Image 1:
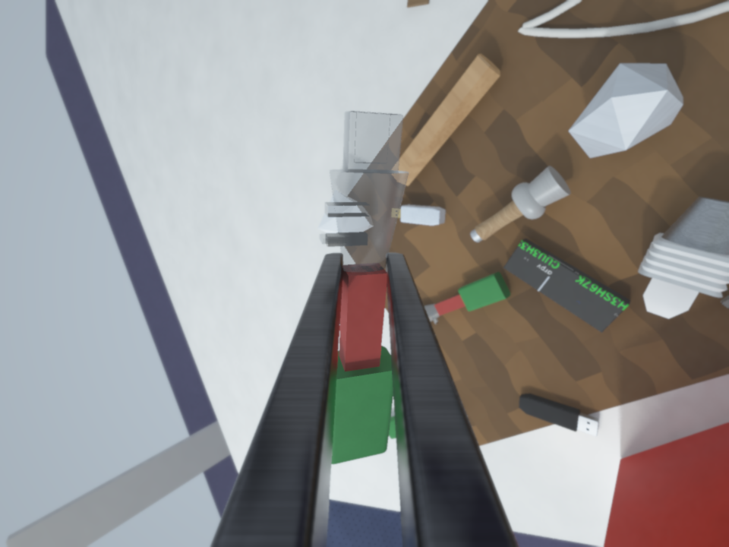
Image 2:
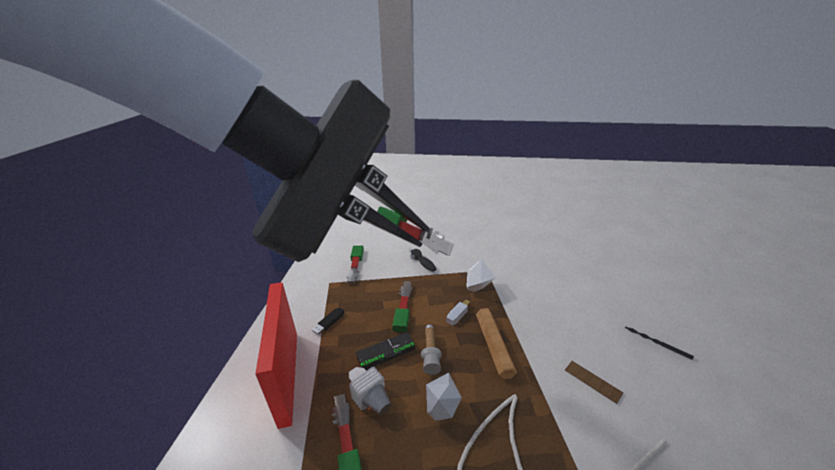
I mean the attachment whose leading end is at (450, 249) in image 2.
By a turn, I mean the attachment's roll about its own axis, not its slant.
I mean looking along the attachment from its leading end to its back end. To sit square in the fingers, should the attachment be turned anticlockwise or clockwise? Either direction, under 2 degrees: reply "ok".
Clockwise
